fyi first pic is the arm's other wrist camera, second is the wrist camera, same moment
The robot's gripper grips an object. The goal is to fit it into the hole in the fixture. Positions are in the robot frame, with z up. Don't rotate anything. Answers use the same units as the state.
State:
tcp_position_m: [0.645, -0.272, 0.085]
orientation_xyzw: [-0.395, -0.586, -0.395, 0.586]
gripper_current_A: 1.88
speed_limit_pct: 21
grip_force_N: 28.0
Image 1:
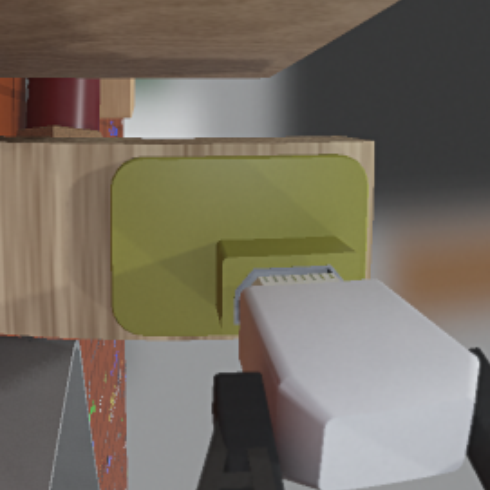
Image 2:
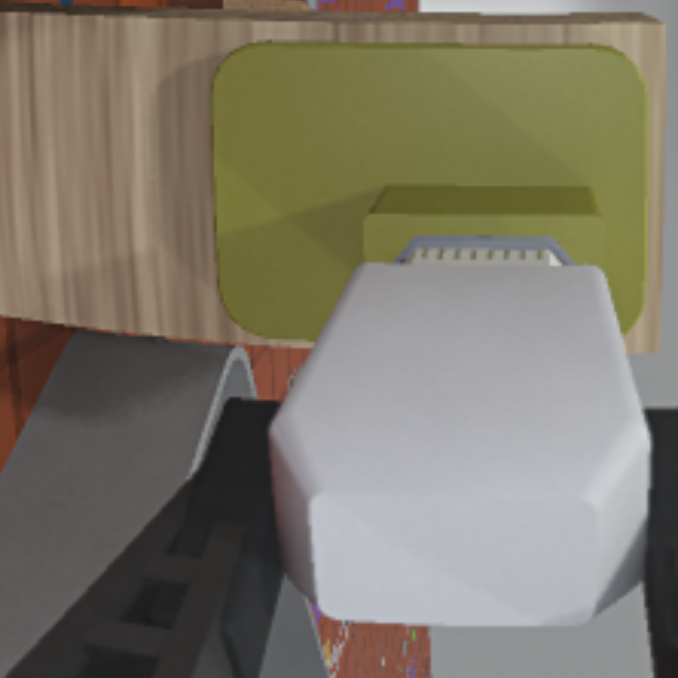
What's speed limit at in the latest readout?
21%

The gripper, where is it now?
[0.645, -0.272, 0.085]

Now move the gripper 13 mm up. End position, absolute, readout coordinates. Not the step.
[0.645, -0.272, 0.098]
